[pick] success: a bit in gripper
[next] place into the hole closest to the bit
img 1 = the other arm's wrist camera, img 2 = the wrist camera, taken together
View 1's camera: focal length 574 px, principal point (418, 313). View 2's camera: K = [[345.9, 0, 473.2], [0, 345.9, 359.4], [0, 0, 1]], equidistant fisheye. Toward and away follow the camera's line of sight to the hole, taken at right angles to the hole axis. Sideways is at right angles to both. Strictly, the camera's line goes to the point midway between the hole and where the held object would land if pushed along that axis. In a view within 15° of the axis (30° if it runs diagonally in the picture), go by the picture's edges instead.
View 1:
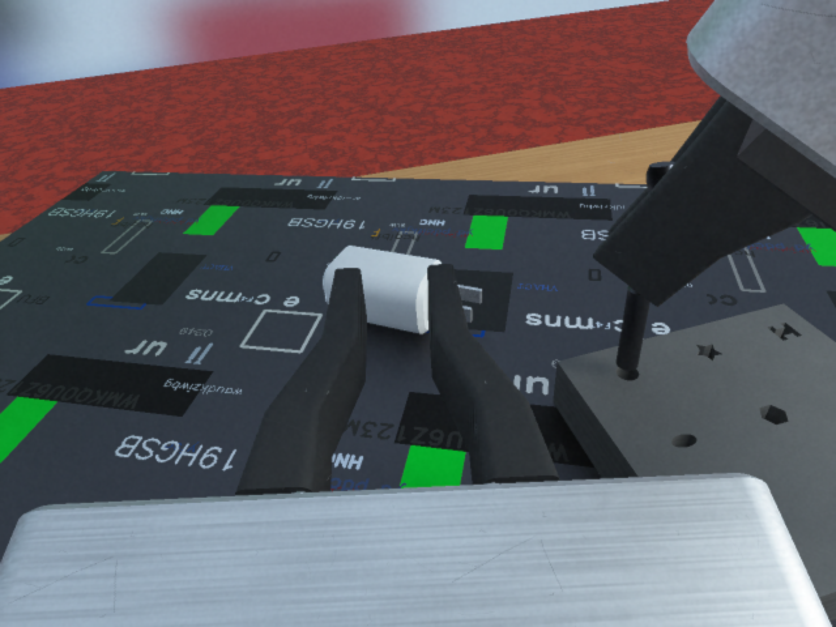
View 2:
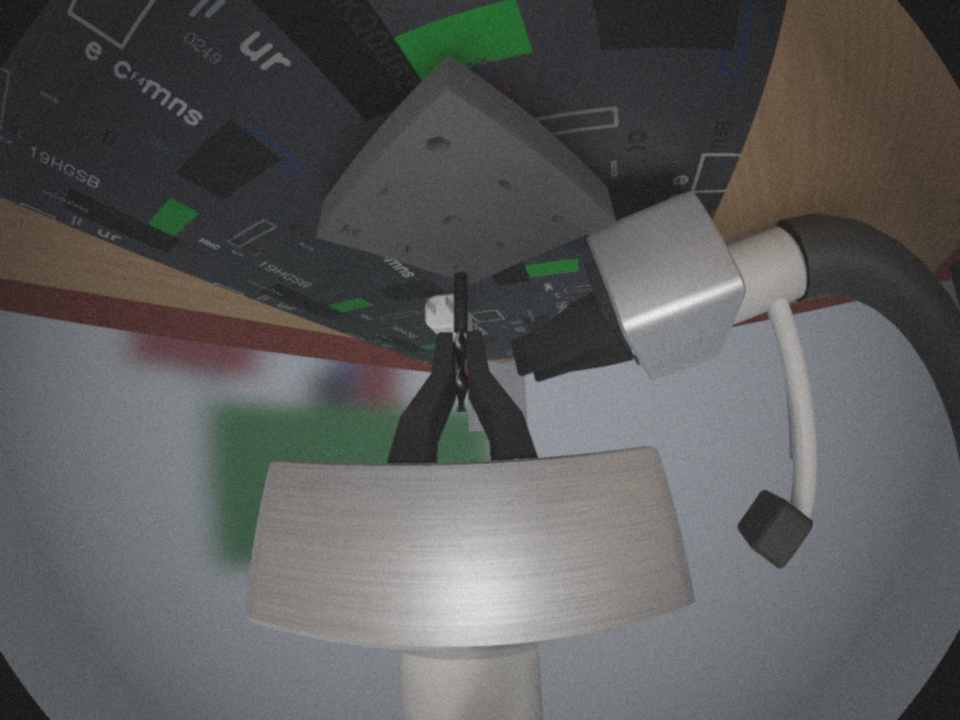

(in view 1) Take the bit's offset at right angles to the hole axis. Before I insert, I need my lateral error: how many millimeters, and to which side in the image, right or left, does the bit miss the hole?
0.7 mm, left
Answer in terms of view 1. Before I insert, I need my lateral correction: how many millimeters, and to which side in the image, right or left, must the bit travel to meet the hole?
0.7 mm, right
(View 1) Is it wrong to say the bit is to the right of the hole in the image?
Yes
